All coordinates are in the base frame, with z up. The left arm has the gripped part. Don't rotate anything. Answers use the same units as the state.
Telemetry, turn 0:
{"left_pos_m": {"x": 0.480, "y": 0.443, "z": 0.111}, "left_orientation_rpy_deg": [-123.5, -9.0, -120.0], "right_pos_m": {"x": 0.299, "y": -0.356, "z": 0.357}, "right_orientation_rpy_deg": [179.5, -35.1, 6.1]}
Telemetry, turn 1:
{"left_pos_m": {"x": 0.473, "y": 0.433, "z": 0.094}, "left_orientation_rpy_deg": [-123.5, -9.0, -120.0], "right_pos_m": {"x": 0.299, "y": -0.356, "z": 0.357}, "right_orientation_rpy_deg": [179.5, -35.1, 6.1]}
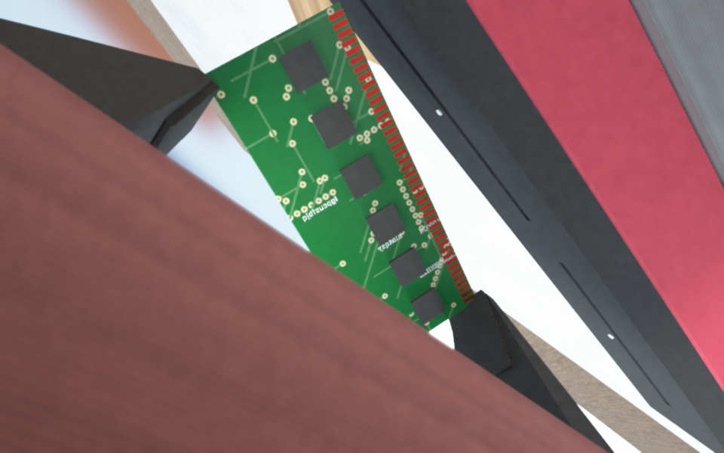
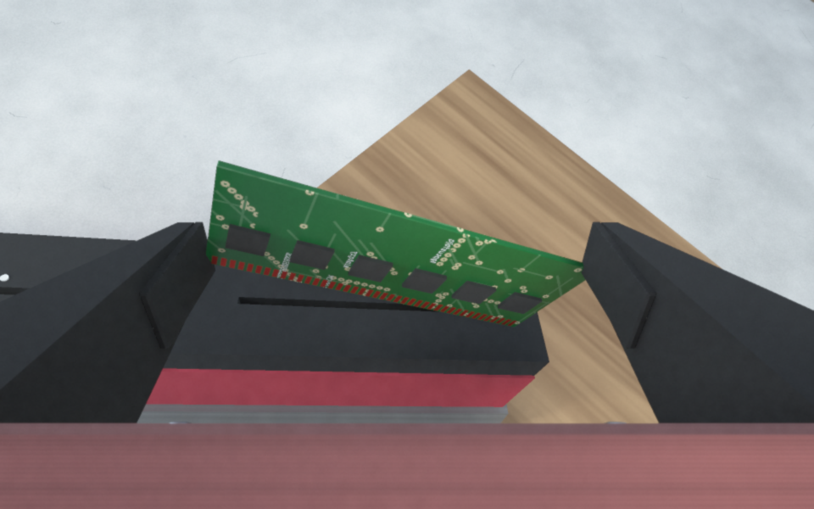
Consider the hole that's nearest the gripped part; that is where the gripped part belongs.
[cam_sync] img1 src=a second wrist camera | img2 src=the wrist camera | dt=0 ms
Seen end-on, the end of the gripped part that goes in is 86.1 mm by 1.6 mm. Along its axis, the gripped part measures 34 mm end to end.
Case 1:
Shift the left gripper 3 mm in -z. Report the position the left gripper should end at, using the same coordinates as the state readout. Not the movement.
{"x": 0.473, "y": 0.433, "z": 0.091}
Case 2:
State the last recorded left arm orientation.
[-123.5, -9.0, -120.0]
